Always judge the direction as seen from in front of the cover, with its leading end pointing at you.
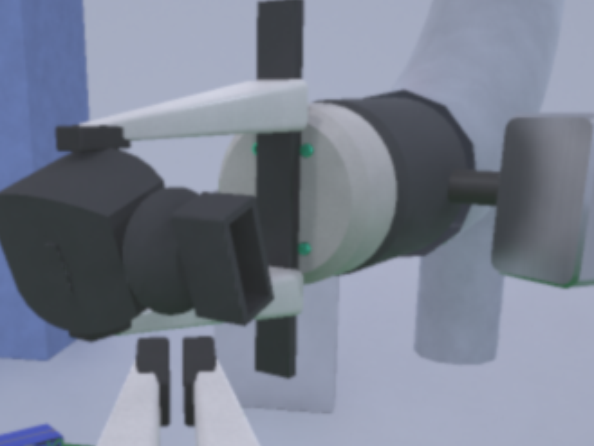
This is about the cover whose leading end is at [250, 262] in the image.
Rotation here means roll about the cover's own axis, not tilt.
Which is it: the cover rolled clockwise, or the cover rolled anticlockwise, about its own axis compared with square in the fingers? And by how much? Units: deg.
18° anticlockwise
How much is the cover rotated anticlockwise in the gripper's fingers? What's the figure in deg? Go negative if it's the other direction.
18
